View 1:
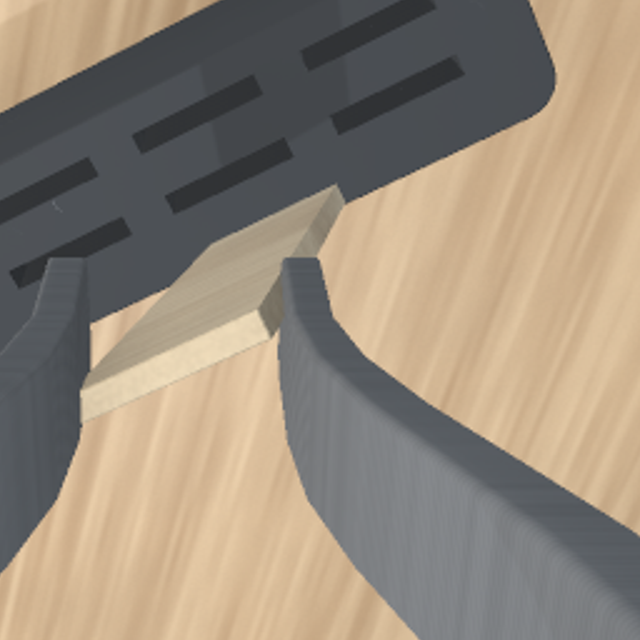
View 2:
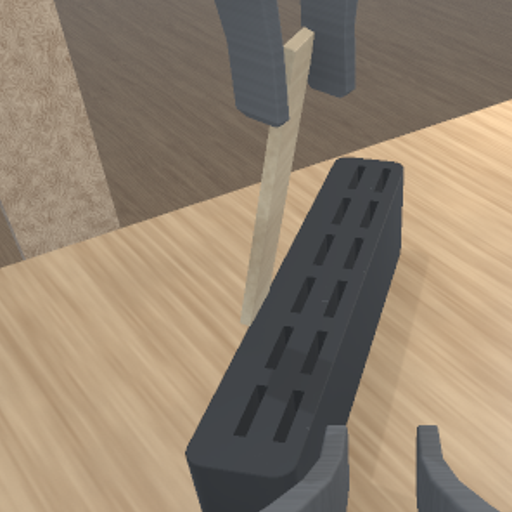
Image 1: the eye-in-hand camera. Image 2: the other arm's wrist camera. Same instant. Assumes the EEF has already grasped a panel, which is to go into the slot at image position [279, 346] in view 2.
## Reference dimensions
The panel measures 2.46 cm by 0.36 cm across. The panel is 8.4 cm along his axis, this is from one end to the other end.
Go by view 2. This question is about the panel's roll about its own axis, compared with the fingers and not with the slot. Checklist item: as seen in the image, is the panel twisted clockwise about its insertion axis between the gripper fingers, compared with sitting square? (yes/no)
No
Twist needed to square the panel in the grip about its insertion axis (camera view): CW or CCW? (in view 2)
CW
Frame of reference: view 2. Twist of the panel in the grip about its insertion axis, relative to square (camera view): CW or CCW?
CCW
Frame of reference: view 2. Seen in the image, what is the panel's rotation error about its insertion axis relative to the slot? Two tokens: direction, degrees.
anticlockwise 2
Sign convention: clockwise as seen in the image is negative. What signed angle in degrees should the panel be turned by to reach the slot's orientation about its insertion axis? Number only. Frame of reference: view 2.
-2
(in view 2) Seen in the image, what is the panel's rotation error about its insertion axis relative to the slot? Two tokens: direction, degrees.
anticlockwise 2
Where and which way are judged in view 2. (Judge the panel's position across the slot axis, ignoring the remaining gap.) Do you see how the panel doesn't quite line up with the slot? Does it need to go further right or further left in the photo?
It needs to go further right.
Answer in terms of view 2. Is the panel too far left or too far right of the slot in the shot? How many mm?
Left, 6.8 mm
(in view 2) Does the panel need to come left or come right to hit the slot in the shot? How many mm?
Right, 6.8 mm
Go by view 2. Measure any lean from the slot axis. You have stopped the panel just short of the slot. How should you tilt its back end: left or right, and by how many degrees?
Left, 15°
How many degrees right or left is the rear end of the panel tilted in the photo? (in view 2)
15° right.
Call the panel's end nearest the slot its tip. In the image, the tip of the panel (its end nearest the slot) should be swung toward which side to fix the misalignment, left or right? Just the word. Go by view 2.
right
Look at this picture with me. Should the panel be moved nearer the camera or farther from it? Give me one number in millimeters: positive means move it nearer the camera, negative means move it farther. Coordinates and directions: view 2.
-4.2 mm
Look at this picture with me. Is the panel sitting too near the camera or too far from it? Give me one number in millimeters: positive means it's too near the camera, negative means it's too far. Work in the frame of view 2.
+4.2 mm
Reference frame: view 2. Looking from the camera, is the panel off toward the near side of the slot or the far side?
Near side
